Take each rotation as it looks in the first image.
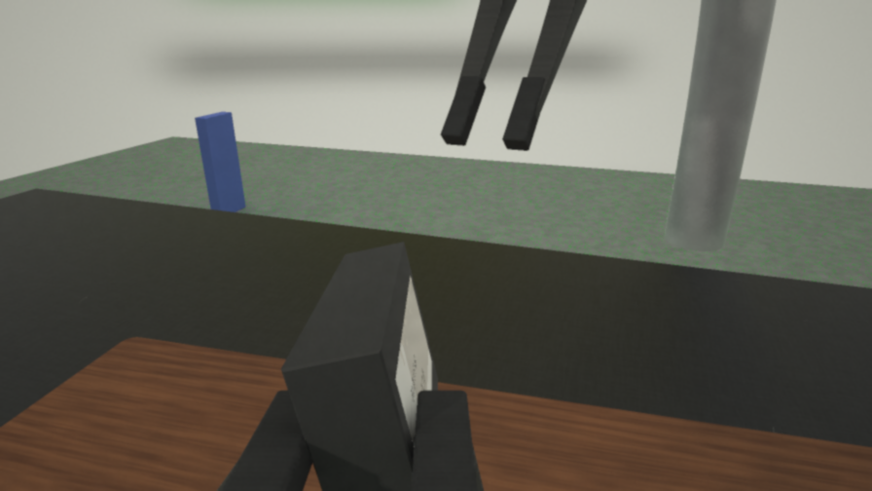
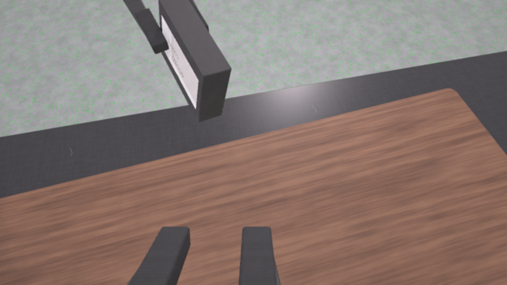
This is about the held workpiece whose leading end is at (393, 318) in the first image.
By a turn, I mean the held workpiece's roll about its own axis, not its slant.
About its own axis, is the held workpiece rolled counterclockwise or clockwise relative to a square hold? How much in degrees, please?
counterclockwise, 12°
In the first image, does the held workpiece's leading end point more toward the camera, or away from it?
away
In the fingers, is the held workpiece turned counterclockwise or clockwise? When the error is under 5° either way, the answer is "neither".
counterclockwise
